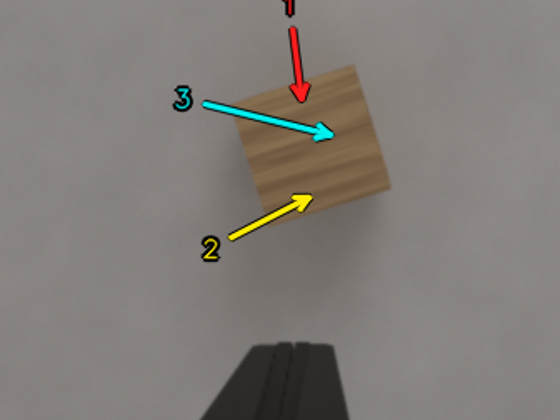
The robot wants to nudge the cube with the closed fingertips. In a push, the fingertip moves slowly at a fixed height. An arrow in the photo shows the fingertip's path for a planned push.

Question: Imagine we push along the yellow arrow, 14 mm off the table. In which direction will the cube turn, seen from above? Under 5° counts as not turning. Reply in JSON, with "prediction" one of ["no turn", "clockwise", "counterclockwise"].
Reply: {"prediction": "counterclockwise"}
